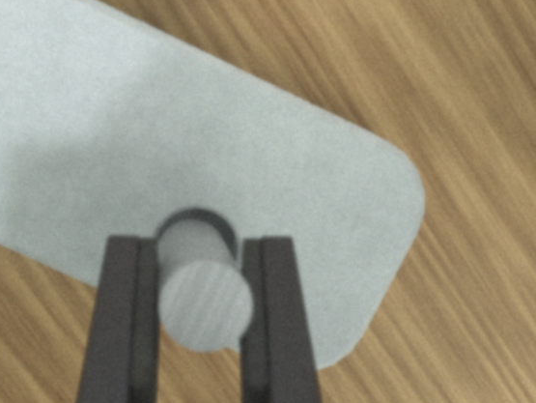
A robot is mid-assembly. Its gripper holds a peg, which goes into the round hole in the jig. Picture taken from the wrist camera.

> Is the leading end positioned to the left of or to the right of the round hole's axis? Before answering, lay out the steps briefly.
Leading end at (191, 253), round hole at (196, 249)
Gap along the axis ≈ 0.7 mm
Pushed straight in, it lands at (191, 252)
Its miss has a component of 5.0 px left
Scale that way ≈ 5.99 px/mm
Offset = 5.0 / 5.99 = 0.8 mm
Answer: left
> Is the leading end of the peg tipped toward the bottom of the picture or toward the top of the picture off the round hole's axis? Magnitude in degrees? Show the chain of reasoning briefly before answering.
Leading end at (191, 253)
30 mm back along its center line: (203, 297)
If it were straight, that would be at (188, 313)
The difference has a component of 15.4 px toward the top of the picture
At about 7.41 px/mm, that's 15.4 / 7.41 = 2.1 mm
Its rear end leans asin(2.1 / 30) = 4° that way, so its leading end points toward the bottom of the picture
Answer: down, 4 degrees
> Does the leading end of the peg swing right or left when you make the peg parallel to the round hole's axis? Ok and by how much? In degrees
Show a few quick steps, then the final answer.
Leading end at (191, 253)
30 mm back along its center line: (203, 297)
If it were straight, that would be at (188, 313)
The difference has a component of 14.9 px right
At about 7.73 px/mm, that's 14.9 / 7.73 = 1.9 mm
Its rear end leans asin(1.9 / 30) = 4° that way, so its leading end points left
Answer: right, 4 degrees
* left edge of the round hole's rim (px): (154, 249)
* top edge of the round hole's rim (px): (196, 209)
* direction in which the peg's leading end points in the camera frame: [-0.07, -0.11, 0.99]
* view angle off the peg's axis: 11 degrees
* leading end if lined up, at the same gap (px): (196, 250)
